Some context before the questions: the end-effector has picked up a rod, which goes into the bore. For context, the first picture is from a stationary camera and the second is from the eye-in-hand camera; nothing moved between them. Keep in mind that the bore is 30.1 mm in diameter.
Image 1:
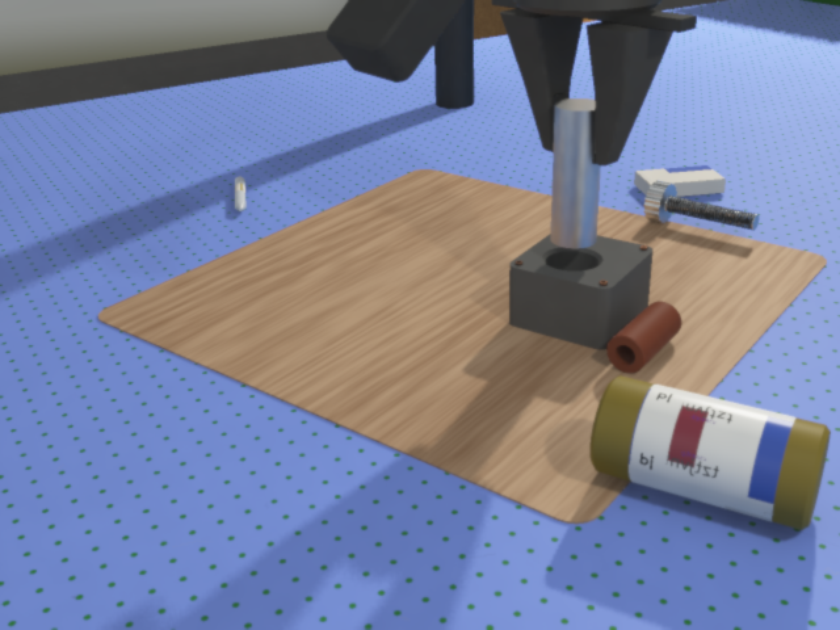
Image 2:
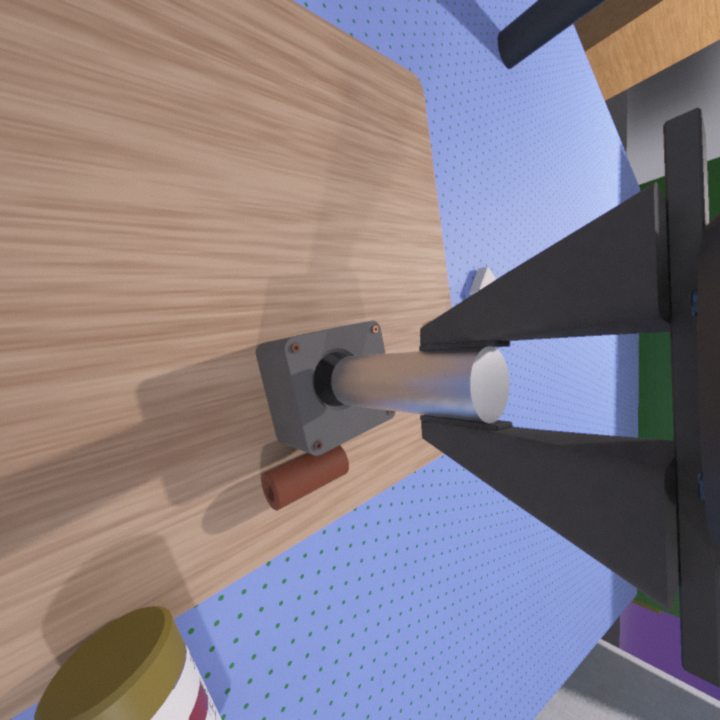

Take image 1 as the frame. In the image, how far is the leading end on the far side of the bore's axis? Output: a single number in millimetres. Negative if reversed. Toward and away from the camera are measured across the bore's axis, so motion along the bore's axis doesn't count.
-0.6
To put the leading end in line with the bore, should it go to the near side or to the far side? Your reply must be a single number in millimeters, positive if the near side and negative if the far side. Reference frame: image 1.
-0.6
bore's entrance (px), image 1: (572, 258)
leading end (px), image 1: (573, 239)
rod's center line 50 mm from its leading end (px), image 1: (577, 152)
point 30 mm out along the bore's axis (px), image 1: (574, 208)
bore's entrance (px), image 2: (339, 379)
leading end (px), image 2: (351, 380)
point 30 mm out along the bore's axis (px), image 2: (376, 380)
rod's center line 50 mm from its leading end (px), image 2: (429, 382)
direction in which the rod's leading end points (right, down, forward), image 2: [-0.64, 0.03, 0.76]
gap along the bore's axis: 11.9 mm
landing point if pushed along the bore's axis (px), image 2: (338, 380)
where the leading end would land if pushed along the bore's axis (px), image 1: (572, 259)
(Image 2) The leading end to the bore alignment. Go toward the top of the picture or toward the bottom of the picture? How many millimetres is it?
up, 0.6 mm
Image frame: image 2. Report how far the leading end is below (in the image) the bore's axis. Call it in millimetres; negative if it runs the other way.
0.6
